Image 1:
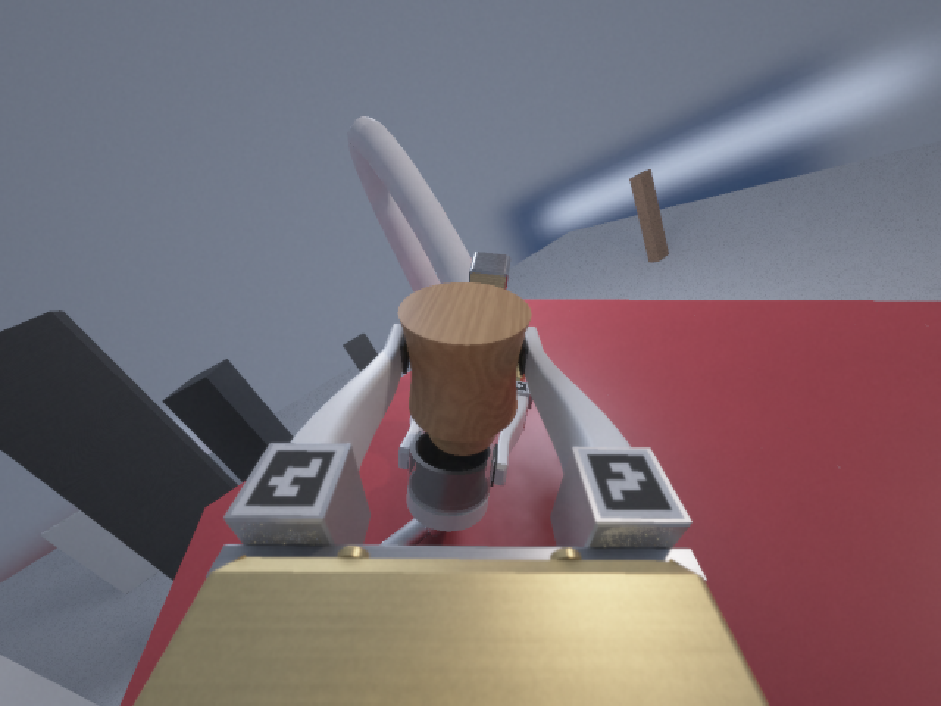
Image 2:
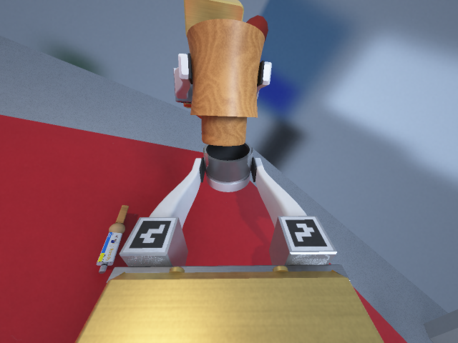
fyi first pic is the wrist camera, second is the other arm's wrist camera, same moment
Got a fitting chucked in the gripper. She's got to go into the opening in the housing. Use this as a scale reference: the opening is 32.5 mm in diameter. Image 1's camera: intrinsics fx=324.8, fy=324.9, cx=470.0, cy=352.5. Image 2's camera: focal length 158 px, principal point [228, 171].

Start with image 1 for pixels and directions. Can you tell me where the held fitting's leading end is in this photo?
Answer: [462, 428]
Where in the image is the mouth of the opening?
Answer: [453, 446]
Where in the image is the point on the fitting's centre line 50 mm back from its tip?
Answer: [464, 336]
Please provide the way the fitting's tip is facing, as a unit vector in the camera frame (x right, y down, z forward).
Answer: [-0.03, 0.82, 0.57]
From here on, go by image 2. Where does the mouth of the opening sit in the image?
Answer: [227, 148]
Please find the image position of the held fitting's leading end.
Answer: [223, 142]
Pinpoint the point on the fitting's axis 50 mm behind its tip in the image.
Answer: [225, 63]
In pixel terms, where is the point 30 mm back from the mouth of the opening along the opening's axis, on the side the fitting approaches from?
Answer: [227, 109]
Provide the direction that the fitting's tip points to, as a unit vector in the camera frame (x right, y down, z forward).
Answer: [-0.03, 0.94, 0.33]
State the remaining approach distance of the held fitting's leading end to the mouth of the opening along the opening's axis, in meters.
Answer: 0.0077 m
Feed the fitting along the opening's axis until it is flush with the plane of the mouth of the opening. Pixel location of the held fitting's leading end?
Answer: [223, 151]
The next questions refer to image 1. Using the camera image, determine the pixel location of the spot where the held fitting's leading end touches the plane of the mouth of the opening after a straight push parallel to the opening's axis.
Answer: [461, 442]
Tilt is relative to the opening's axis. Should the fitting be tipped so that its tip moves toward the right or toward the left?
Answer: Its tip should move toward the left.
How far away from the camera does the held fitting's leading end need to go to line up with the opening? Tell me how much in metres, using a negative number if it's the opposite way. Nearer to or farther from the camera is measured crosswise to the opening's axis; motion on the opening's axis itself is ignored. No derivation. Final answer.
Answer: -0.0039
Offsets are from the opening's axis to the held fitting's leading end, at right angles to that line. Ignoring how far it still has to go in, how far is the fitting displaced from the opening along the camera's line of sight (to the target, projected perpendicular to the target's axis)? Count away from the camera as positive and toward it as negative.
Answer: +3.9 mm
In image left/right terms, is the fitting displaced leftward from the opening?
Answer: No
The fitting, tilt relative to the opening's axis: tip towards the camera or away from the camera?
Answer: away
